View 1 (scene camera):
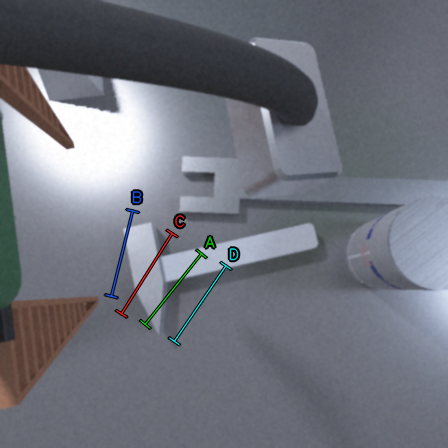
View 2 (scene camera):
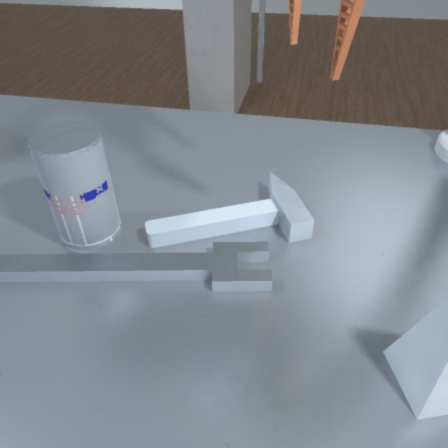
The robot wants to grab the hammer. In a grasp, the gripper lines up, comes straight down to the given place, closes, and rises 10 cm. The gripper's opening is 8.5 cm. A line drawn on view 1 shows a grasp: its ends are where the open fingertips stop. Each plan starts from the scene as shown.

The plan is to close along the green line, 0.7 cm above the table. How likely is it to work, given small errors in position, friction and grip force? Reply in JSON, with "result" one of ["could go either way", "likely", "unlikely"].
{"result": "unlikely"}

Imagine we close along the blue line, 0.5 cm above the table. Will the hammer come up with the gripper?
No
